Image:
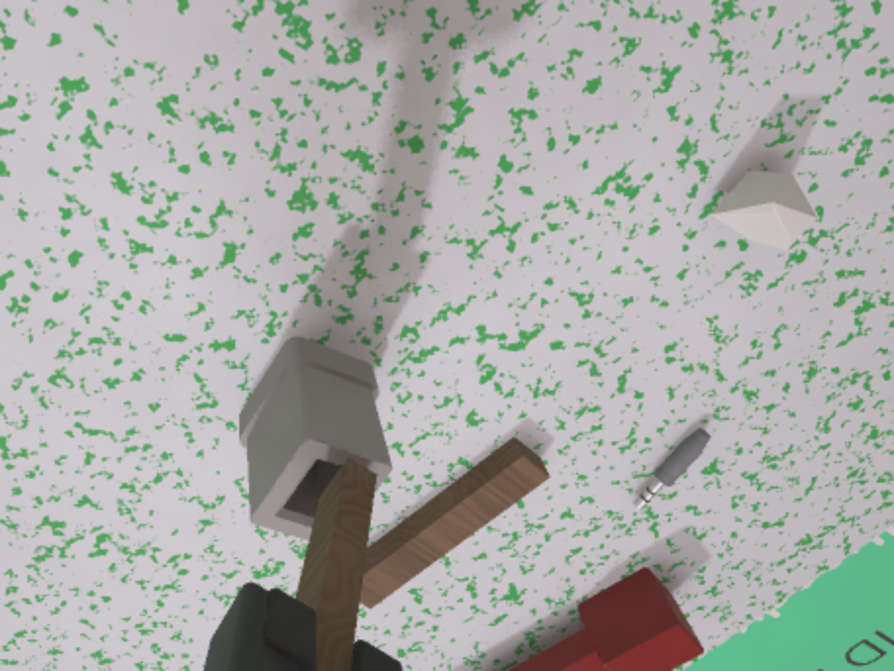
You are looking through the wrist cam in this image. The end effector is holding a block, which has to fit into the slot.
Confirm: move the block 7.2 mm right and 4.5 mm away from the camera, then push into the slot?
Not yet. That move goes the wrong way. Swing the block's tail end 14 deg right and 13 deg away from the camera, pivoting on its leading end. Move the block 7.2 mm left and 4.5 mm away from the camera. Then guide it straight in.

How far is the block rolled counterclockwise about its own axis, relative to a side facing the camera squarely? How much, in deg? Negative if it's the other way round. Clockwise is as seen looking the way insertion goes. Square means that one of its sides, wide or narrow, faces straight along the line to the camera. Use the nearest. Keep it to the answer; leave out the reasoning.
-21
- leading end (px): [347, 485]
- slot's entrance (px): [321, 495]
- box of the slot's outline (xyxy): [282, 463, 360, 526]
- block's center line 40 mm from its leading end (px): [324, 609]
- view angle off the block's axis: 37 deg
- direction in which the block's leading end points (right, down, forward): [0.17, -0.27, 0.95]
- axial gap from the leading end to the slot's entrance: 2.5 mm
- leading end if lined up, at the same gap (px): [322, 503]
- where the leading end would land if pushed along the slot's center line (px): [346, 478]
